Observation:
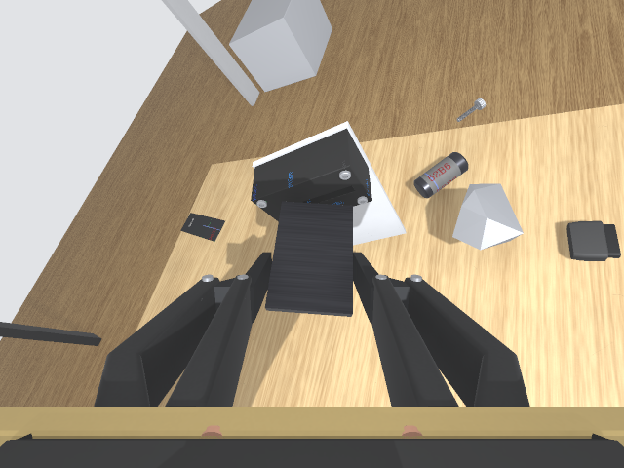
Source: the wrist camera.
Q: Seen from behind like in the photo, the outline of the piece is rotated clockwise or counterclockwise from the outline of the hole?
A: clockwise
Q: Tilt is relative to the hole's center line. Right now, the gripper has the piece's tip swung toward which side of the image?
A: Right
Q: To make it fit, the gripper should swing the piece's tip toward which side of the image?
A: Left
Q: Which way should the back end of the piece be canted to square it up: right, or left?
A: It should be canted right.
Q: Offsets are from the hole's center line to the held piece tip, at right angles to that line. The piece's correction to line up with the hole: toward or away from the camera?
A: Toward
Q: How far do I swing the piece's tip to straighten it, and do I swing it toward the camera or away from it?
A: 3°, toward the camera
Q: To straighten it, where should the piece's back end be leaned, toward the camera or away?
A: It should be leaned away from the camera.
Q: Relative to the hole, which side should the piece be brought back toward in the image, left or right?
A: Right
